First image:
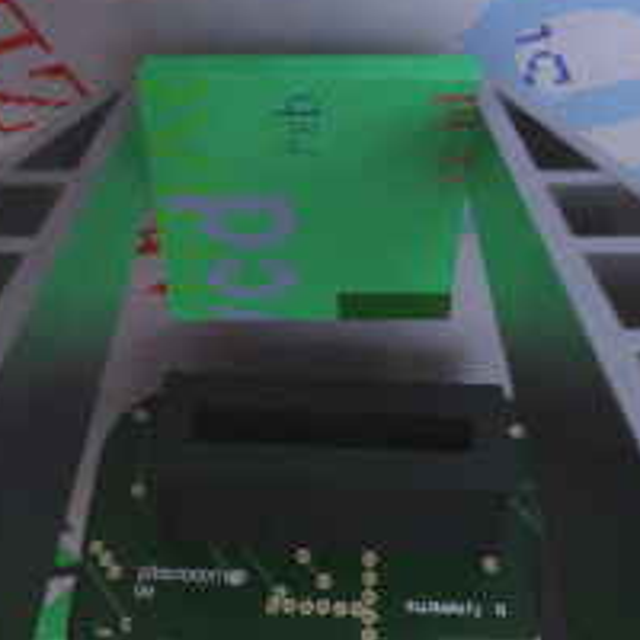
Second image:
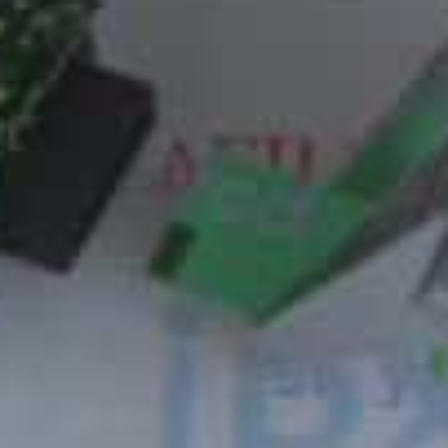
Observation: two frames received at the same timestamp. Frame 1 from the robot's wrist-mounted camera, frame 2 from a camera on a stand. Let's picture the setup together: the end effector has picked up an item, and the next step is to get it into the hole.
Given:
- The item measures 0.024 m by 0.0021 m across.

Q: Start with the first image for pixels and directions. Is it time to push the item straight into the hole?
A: Not yet. Roll the item 2.4° clockwise, as seen from its rear end. Shift the item 2.0 mm to the right and 5.5 mm nearer to the camera. Then guide it straight in.
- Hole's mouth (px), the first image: (331, 429)
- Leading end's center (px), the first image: (310, 310)
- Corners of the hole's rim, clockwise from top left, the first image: (193, 405), (472, 417), (474, 453), (189, 440)
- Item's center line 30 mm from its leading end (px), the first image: (308, 83)
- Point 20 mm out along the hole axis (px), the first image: (333, 306)
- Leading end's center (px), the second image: (179, 211)
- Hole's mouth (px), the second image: (111, 179)
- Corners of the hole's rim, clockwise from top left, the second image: (147, 111), (148, 124), (74, 249), (72, 237)
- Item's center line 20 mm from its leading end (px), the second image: (301, 255)
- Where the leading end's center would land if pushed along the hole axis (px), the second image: (119, 190)
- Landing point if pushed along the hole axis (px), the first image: (310, 367)
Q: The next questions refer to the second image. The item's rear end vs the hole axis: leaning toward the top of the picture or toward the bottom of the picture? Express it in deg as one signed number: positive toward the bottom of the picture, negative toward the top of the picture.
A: 0.0
